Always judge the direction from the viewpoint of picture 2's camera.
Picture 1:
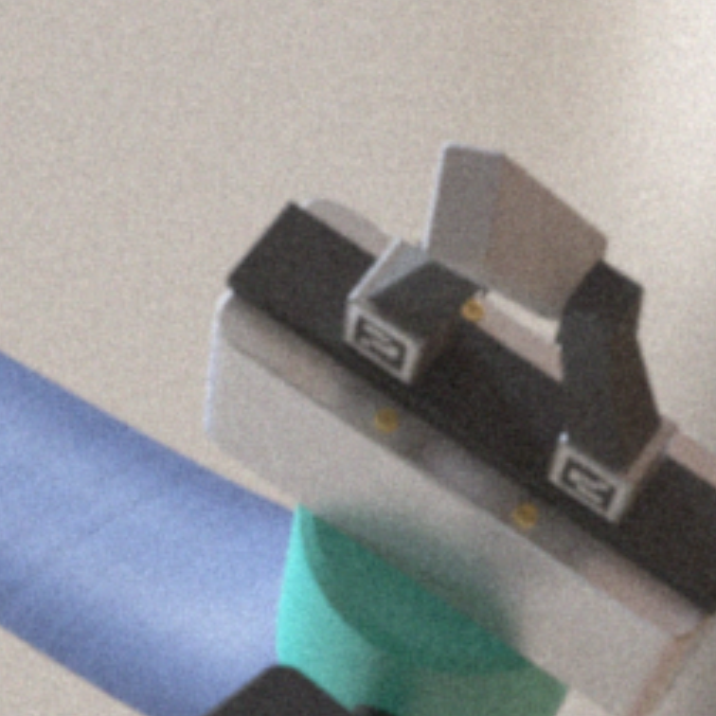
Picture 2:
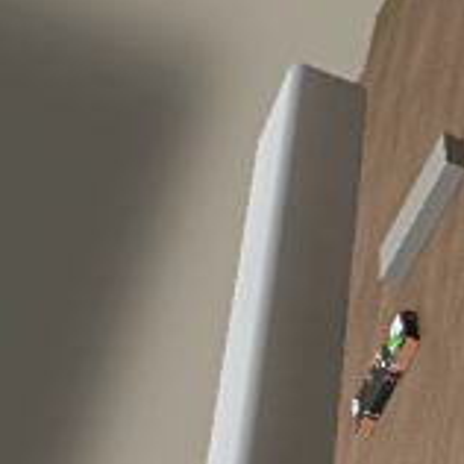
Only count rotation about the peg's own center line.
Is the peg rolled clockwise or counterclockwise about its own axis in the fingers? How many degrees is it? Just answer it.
Clockwise, 22.5°
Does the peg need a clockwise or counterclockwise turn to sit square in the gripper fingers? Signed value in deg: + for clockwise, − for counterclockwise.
-22.5
